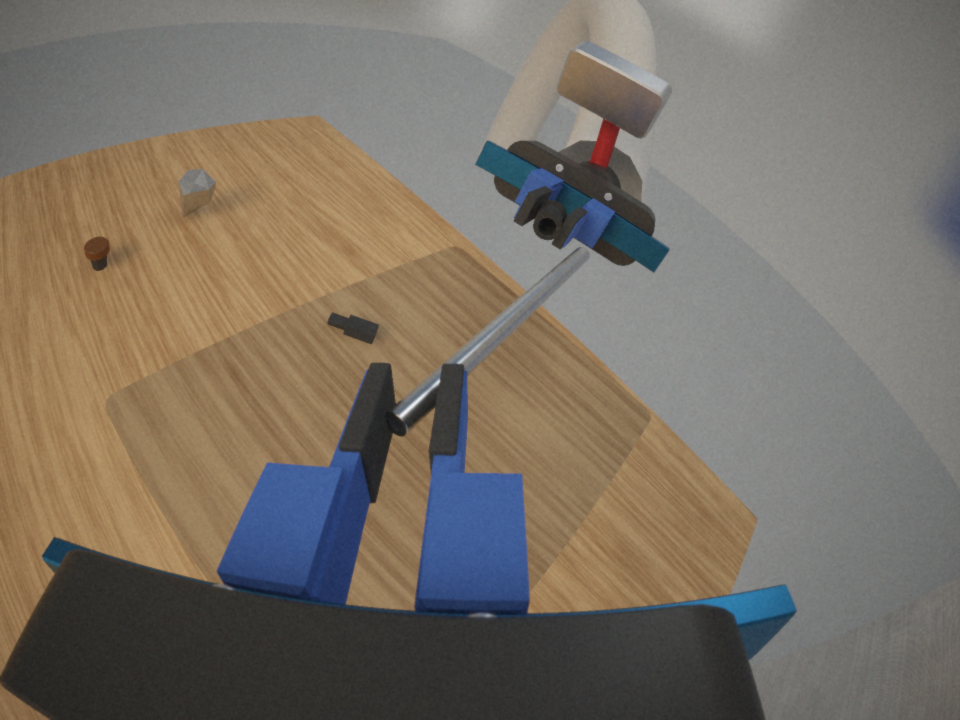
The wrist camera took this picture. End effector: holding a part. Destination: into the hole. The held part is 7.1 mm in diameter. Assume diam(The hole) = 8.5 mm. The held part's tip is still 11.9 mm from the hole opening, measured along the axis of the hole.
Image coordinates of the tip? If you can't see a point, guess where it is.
(582, 254)

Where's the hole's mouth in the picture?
(547, 226)

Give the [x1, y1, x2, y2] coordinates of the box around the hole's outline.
[538, 218, 556, 235]

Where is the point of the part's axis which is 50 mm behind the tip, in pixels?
(536, 296)

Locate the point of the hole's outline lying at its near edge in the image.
(548, 218)

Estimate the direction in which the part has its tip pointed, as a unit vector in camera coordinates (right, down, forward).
[0.50, -0.48, 0.72]

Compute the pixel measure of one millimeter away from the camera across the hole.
2.1

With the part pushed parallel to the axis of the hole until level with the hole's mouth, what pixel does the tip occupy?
(582, 246)

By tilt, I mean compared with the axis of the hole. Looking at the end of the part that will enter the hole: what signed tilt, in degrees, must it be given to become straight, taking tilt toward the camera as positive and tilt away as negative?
-3°

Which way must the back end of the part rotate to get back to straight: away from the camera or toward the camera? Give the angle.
Toward the camera, 3°

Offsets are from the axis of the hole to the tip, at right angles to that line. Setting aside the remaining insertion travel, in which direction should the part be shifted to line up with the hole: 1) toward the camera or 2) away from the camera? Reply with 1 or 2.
1

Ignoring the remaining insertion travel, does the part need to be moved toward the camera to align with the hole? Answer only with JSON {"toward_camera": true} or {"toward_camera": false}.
{"toward_camera": true}
